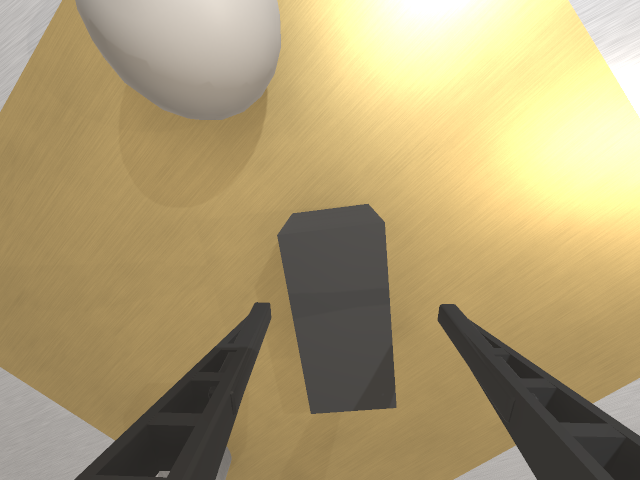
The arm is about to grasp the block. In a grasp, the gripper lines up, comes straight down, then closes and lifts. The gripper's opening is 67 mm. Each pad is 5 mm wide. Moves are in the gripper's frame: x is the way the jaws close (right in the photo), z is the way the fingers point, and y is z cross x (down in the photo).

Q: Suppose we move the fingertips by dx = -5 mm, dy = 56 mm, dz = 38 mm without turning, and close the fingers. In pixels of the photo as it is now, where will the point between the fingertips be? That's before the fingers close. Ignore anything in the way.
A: (337, 357)

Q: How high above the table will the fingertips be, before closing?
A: 28 mm

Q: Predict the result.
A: It's held firmly, and lifts cleanly.

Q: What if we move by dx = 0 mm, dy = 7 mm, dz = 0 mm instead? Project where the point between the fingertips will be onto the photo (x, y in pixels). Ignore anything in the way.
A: (353, 326)

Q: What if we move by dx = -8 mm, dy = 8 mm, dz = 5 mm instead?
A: (332, 321)

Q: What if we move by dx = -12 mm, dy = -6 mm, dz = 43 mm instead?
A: (325, 258)

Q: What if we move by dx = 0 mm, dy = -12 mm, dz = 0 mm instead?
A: (354, 284)
